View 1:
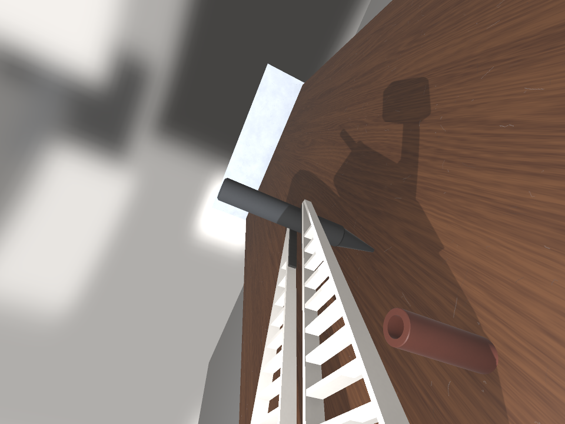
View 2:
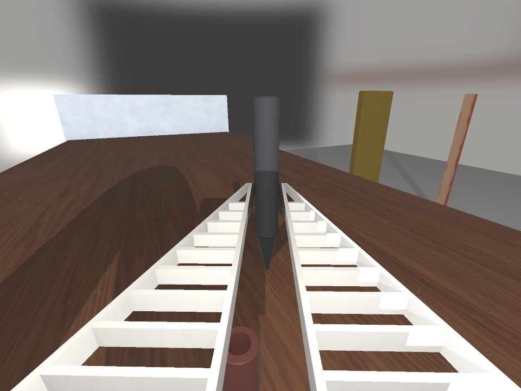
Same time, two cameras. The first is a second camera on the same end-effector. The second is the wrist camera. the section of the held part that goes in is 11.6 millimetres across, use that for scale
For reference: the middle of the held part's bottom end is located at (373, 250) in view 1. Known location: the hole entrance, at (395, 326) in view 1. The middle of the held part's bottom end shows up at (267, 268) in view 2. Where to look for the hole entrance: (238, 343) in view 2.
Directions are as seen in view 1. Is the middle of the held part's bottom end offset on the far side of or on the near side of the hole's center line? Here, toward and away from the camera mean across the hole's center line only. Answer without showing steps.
far side

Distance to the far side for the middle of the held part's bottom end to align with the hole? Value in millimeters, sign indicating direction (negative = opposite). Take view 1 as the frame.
-16
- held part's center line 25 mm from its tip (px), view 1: (336, 235)
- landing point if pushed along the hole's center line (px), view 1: (394, 258)
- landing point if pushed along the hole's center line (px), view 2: (267, 289)
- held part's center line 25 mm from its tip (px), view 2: (266, 230)
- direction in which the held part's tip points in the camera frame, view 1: [0.91, 0.37, 0.19]

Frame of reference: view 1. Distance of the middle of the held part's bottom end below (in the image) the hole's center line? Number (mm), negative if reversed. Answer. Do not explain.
-36

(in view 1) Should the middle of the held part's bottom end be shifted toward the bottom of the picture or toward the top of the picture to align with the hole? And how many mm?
down, 36 mm
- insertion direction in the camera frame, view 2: [0.01, 0.94, 0.35]
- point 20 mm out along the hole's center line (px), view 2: (237, 311)
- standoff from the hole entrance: 16 mm

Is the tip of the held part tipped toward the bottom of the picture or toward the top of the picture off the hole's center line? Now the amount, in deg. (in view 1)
down, 1°

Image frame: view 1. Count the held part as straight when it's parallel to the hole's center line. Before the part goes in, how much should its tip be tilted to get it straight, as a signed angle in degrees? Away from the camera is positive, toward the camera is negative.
+2°

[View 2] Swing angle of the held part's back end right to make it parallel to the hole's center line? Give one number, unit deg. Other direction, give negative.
0

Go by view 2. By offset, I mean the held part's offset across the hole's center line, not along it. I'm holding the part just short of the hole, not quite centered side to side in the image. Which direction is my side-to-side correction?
Leftward.

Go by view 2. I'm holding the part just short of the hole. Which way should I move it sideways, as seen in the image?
Left.
